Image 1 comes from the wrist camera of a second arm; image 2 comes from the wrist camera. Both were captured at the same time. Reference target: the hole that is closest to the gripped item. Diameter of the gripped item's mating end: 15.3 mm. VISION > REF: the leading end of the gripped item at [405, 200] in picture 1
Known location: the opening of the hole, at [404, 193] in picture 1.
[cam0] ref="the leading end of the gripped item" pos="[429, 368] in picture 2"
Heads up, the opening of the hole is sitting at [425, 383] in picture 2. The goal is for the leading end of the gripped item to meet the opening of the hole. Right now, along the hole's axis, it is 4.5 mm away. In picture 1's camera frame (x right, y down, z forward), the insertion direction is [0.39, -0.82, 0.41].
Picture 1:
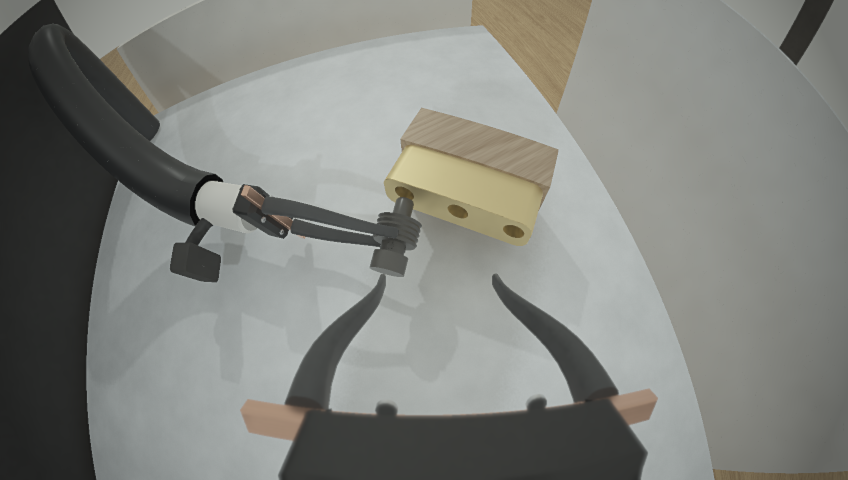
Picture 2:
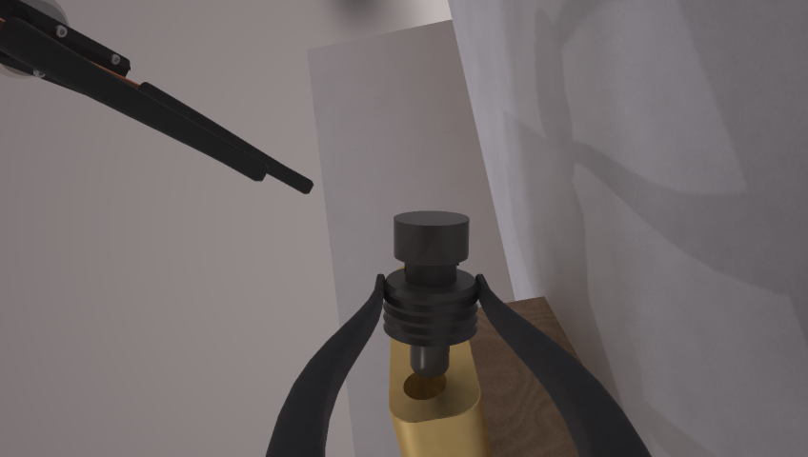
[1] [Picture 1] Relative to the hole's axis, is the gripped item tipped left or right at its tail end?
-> right
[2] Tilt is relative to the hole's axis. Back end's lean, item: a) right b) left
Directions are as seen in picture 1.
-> a
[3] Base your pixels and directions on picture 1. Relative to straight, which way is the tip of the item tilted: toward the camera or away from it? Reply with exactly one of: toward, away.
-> toward
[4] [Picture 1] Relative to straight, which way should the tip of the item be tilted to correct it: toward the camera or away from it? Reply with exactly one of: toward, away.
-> away
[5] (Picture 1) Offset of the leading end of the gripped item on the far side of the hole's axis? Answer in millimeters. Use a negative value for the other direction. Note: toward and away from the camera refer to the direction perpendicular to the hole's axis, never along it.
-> 1.7
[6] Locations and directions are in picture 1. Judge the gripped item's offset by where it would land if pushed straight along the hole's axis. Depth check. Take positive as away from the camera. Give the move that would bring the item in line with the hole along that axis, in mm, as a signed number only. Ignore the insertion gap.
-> -1.7
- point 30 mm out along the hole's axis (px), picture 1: [388, 222]
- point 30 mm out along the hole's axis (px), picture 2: [410, 319]
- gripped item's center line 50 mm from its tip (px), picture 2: [431, 245]
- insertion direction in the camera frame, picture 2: [0.19, 0.91, 0.37]
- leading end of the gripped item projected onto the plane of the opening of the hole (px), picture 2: [431, 377]
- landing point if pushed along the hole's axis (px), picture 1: [407, 196]
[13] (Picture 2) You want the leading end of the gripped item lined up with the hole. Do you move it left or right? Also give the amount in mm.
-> left, 3.1 mm
